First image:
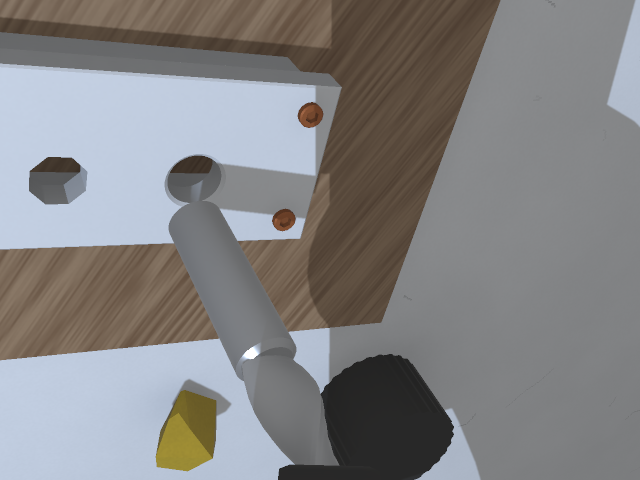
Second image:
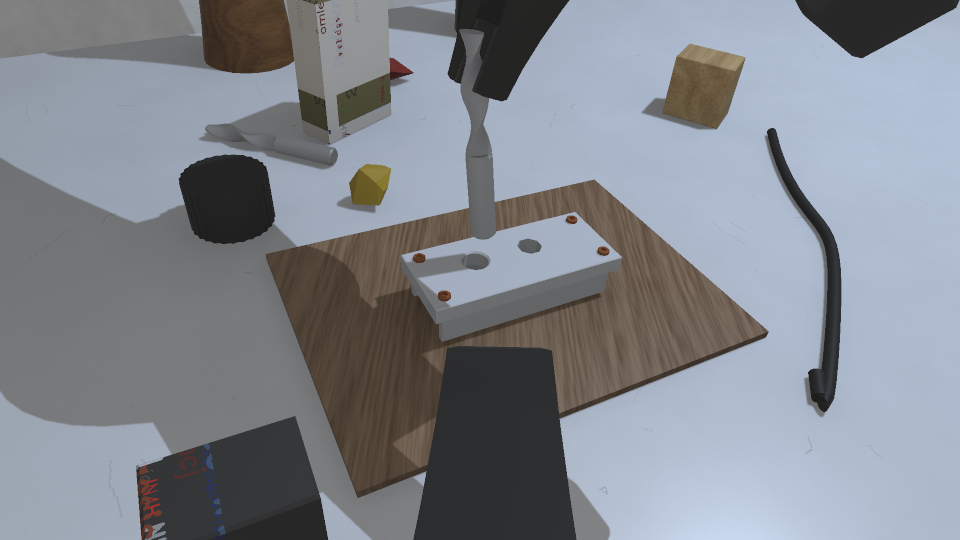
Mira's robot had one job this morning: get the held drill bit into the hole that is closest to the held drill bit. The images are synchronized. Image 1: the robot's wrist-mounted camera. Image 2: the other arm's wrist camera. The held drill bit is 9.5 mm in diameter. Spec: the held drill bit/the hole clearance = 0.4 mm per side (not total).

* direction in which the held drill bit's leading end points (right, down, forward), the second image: [0.04, 0.81, 0.59]
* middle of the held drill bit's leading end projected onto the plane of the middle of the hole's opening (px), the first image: x=177, y=185
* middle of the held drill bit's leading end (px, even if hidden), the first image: x=193, y=219
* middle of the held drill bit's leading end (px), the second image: x=483, y=233
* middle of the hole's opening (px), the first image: x=195, y=181
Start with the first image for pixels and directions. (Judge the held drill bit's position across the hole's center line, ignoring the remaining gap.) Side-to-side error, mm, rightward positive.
-3.3 mm
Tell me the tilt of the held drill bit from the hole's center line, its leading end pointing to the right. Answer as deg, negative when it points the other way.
-1.1
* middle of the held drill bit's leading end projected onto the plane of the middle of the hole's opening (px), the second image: x=481, y=256
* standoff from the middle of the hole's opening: 11.0 mm
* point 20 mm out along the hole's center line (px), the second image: x=478, y=217
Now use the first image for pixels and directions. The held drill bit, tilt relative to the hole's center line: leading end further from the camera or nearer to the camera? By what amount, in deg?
nearer, 6.9°
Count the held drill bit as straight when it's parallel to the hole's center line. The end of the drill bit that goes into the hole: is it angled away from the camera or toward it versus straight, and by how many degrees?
Toward the camera, 6.9°
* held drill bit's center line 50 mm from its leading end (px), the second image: x=476, y=107
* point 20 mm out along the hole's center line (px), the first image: x=228, y=244
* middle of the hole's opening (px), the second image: x=475, y=260
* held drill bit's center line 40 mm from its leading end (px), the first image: x=287, y=401
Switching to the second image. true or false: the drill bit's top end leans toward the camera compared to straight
false
